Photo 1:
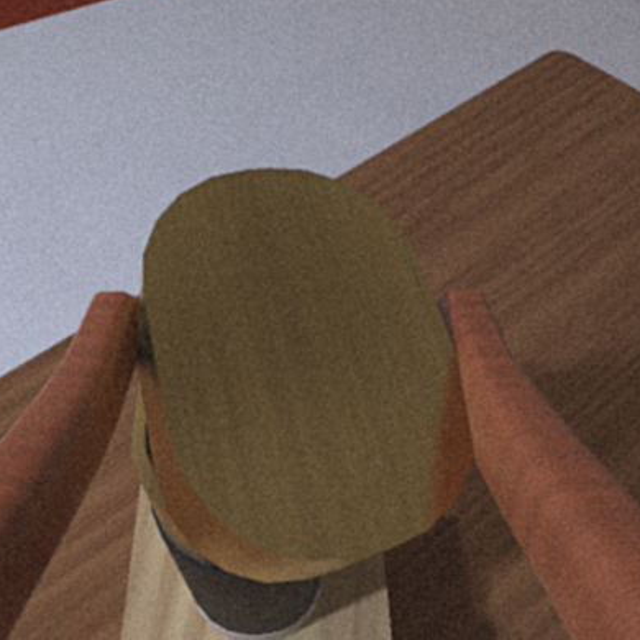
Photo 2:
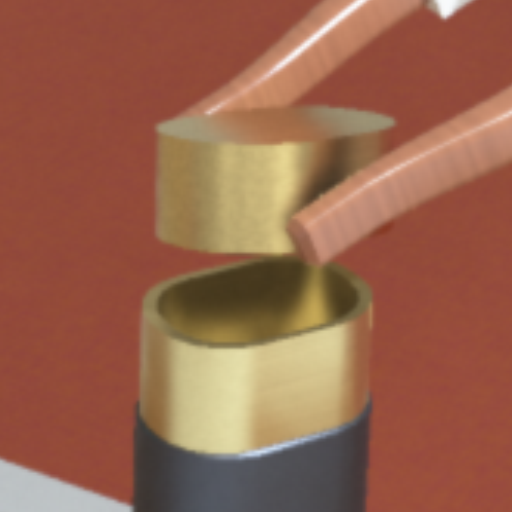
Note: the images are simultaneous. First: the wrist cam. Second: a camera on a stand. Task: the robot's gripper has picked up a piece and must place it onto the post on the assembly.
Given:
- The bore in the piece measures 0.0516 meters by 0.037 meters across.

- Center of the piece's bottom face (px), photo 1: (270, 393)
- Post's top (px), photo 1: (235, 385)
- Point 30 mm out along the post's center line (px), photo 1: (222, 290)
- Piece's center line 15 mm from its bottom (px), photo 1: (292, 357)
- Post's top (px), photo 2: (258, 300)
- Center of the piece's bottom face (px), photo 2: (275, 230)
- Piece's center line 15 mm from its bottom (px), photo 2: (276, 161)
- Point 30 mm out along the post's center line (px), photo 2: (263, 173)
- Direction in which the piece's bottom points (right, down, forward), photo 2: [-0.02, 0.99, 0.11]
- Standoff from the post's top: 12.1 mm
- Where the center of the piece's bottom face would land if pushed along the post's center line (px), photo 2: (273, 279)
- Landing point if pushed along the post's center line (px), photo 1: (271, 425)

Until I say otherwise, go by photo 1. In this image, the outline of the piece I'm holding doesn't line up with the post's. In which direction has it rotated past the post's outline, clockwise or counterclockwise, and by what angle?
Counterclockwise, 16°.

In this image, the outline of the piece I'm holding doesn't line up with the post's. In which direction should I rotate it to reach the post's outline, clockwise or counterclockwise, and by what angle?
Clockwise, 16°.

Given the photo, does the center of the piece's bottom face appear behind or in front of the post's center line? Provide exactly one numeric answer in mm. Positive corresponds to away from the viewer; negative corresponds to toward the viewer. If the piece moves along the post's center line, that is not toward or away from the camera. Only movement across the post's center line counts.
-8.4

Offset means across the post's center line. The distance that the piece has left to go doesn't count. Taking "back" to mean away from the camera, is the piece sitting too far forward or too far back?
too far forward

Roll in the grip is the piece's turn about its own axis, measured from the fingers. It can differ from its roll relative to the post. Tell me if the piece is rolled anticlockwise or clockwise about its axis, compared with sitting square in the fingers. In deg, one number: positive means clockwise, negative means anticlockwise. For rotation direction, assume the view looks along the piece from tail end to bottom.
-15

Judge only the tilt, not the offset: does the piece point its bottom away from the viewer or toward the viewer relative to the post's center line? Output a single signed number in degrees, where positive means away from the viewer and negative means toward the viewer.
8

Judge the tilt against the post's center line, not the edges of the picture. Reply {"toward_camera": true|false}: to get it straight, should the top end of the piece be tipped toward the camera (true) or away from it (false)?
{"toward_camera": false}
